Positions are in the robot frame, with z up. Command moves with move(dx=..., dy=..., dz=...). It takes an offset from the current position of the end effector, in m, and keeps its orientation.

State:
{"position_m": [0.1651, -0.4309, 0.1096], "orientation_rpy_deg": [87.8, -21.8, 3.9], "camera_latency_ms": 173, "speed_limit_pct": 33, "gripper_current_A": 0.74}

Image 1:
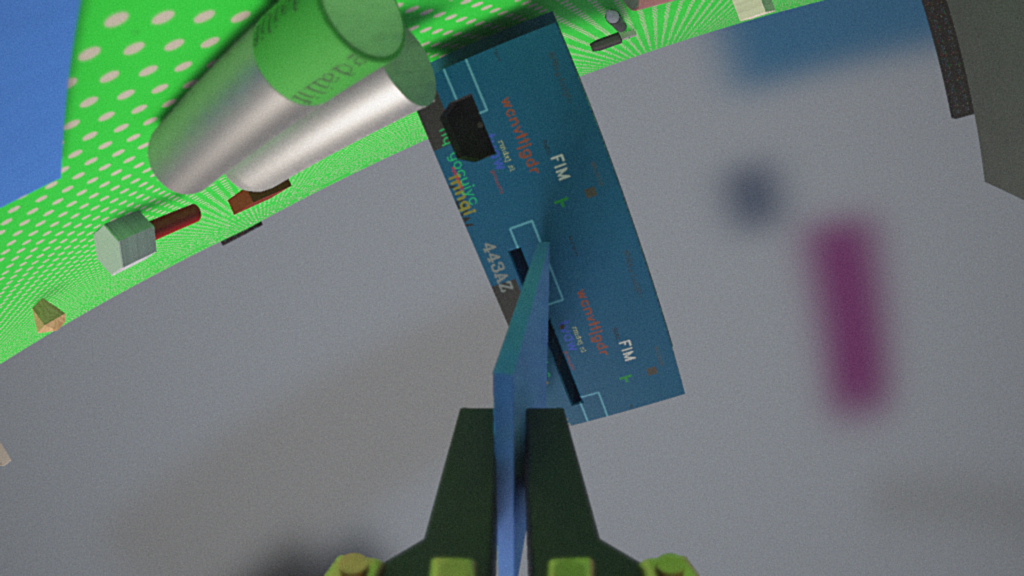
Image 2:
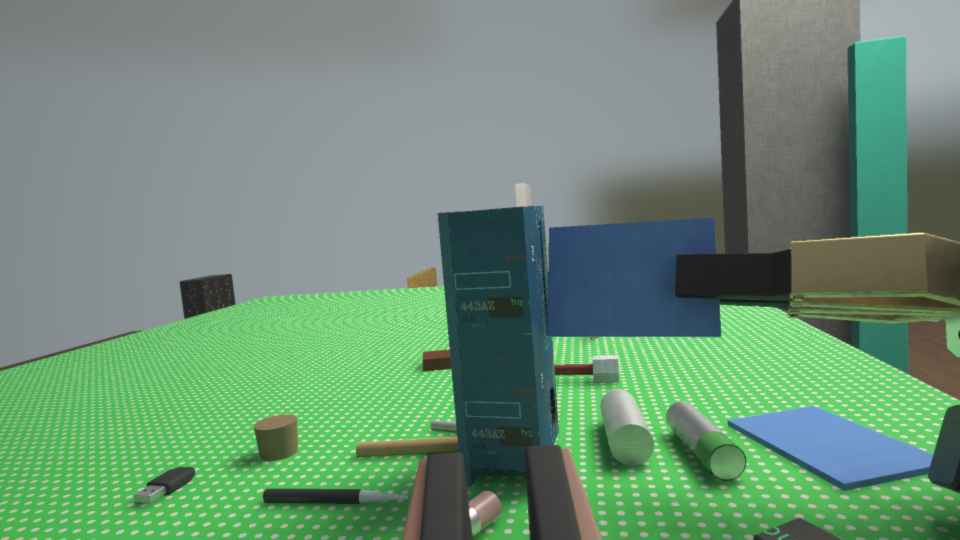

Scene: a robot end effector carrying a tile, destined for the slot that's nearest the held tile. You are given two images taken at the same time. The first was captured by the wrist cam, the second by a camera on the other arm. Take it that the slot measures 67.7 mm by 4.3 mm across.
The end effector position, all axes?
[0.1651, -0.4309, 0.1096]
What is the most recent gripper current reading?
0.74 A
